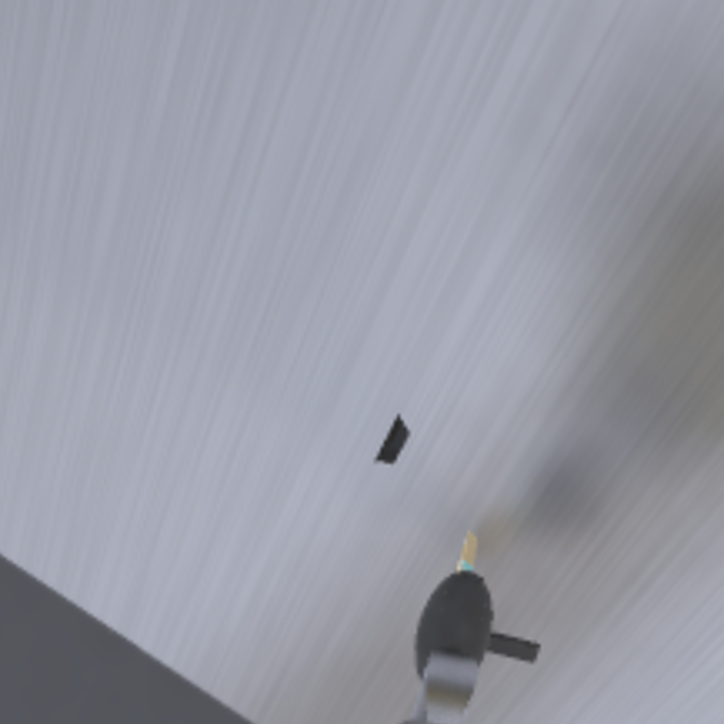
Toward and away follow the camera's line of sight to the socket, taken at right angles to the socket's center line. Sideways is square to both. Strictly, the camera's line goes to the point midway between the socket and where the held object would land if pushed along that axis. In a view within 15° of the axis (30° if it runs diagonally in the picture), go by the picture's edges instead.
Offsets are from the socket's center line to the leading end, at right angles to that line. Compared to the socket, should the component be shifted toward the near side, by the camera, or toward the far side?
Toward the near side, 4.0 mm.
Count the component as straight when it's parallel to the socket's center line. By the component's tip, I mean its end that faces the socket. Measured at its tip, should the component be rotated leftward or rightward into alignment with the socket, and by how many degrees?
Rightward, 13°
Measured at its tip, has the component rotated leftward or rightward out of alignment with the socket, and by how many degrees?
Leftward, 13°
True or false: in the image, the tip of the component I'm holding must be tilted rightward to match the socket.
True
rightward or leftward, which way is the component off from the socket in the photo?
rightward
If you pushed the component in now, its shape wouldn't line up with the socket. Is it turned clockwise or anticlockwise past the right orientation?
It's turned anticlockwise past it.
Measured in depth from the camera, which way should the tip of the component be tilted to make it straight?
Toward the camera
